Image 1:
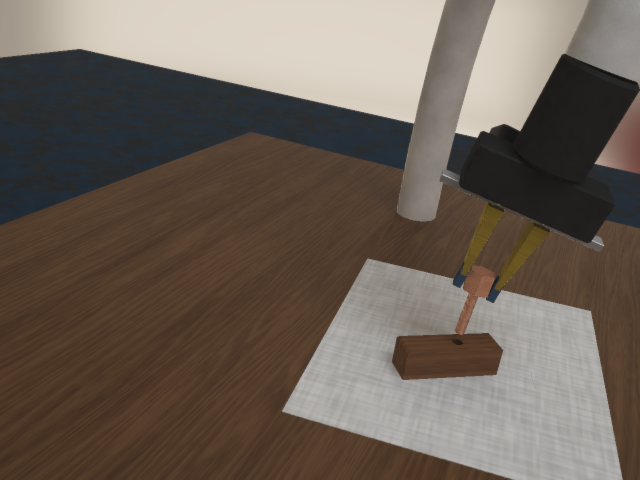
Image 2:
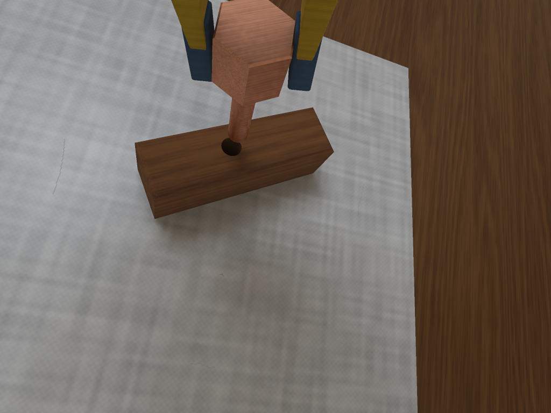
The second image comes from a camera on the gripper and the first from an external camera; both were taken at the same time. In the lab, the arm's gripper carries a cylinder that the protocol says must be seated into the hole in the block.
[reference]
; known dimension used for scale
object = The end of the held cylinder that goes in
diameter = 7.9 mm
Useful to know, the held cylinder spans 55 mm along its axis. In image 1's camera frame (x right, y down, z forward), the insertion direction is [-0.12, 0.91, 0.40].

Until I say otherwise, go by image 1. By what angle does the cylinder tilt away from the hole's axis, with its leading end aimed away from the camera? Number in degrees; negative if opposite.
-5
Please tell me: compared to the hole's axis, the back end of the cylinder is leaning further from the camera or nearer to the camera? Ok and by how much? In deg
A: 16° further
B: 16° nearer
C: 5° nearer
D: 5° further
D
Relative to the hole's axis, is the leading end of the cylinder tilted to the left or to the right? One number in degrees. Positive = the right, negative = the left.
-6
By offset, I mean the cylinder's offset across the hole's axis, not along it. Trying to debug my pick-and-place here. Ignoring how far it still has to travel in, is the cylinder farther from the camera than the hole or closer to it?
Closer
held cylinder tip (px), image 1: (459, 332)
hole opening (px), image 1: (457, 342)
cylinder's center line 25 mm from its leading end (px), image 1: (469, 305)
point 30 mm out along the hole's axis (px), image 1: (465, 310)
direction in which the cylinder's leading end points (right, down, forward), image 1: [-0.26, 0.90, 0.35]
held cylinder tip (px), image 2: (237, 133)
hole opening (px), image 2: (231, 146)
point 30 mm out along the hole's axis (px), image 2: (248, 104)
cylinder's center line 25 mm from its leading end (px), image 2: (244, 98)
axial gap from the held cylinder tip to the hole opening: 9.7 mm
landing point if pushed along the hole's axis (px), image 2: (233, 145)
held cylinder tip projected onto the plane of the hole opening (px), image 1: (456, 342)
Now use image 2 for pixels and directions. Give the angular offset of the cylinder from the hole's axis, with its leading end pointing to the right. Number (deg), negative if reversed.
6
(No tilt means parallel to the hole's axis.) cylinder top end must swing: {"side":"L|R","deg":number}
{"side":"R","deg":6}
